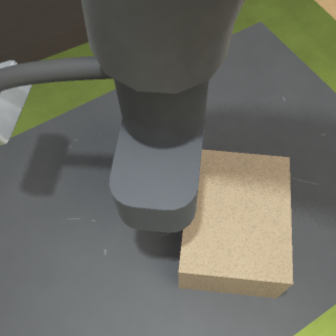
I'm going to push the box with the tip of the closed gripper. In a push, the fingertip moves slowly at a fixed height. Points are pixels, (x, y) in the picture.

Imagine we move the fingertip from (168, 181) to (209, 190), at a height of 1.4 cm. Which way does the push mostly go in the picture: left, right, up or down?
right

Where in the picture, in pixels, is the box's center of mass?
(234, 222)

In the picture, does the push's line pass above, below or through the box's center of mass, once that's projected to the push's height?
Above it

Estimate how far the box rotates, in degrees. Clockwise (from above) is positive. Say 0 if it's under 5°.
10
